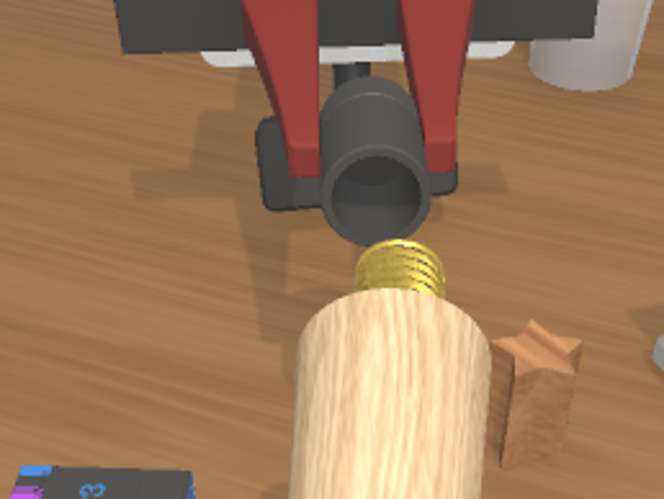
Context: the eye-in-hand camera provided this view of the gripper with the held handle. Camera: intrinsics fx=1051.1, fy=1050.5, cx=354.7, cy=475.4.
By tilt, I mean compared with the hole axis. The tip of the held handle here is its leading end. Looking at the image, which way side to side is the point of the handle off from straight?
Right
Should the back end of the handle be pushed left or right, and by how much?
Right, 7°
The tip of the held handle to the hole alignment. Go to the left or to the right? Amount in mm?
Left, 2.7 mm
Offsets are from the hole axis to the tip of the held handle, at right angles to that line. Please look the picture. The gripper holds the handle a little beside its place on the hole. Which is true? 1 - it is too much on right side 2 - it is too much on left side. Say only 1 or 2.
1
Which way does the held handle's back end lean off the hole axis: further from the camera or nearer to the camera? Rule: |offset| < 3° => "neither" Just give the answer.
Further
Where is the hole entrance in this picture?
(376, 198)
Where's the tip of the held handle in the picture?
(399, 274)
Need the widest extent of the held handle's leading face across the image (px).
84 px
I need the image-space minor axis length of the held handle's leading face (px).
66 px
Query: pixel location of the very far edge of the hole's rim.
(380, 238)
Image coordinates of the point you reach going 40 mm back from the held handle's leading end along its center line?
(387, 446)
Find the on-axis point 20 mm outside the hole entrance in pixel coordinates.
(381, 252)
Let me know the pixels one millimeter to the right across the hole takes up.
5.2
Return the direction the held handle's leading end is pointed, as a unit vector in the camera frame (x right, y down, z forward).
[0.07, -0.76, 0.64]
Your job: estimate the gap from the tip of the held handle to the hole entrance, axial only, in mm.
26.9 mm
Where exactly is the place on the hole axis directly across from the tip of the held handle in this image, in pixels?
(383, 272)
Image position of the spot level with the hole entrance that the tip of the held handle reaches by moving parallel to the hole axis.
(390, 200)
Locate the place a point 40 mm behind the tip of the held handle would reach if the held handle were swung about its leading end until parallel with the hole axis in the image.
(417, 420)
